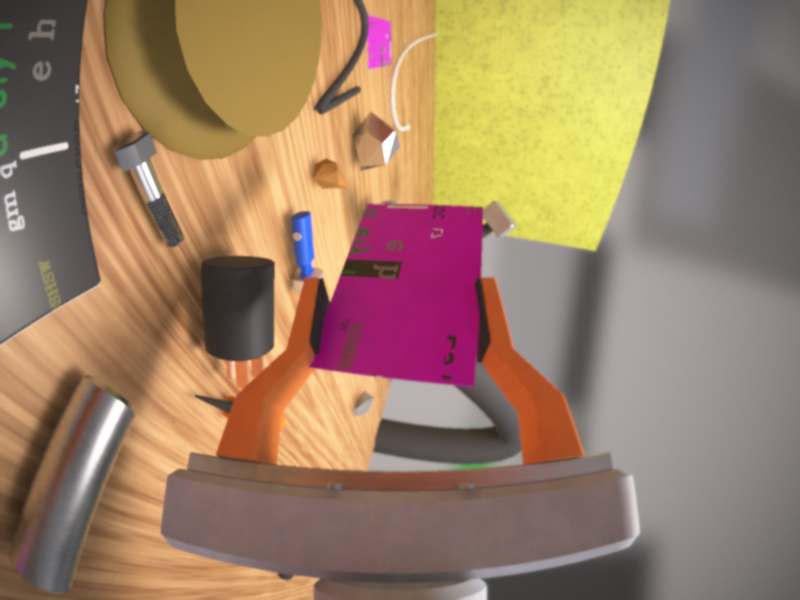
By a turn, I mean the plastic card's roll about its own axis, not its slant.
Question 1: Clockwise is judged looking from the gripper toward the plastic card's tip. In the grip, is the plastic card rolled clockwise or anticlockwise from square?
anticlockwise
